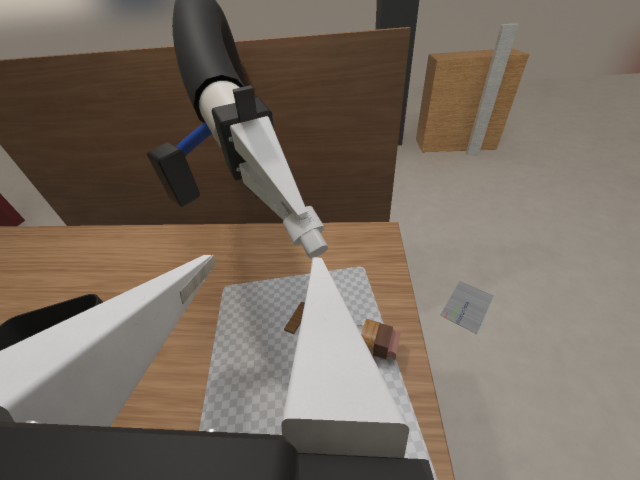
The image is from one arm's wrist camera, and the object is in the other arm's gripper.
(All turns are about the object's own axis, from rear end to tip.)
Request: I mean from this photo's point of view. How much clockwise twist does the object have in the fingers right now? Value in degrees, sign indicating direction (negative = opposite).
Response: -18
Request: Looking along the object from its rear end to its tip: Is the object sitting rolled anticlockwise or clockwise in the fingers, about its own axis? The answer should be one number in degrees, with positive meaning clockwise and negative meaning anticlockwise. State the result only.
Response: 18
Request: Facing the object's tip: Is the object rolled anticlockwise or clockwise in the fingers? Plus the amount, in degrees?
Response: 18° anticlockwise
